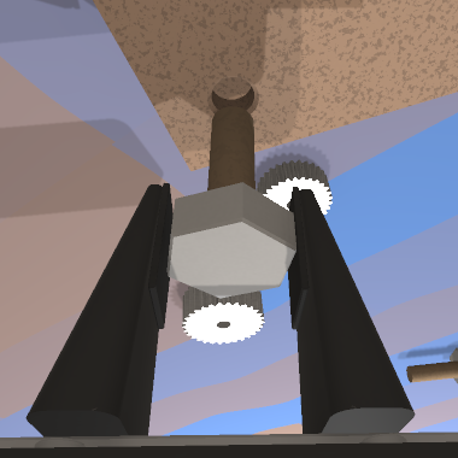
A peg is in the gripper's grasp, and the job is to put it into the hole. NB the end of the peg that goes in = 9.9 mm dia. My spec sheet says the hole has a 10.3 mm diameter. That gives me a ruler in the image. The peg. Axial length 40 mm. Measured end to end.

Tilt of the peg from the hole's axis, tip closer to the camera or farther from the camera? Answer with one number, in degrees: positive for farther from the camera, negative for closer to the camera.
-1.1
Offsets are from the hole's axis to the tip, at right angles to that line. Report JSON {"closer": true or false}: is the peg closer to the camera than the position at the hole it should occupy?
{"closer": false}
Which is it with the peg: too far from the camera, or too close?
Too far from the camera, 3.2 mm.
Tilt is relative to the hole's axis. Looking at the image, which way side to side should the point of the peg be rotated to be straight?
Left
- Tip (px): [232, 123]
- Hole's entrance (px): [233, 98]
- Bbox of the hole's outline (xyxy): [211, 79, 254, 116]
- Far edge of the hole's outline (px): [235, 116]
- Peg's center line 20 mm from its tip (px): [231, 184]
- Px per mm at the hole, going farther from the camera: 3.6
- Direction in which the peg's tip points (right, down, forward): [-0.03, -0.78, 0.62]
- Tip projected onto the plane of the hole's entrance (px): [231, 110]
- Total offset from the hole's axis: 3.3 mm
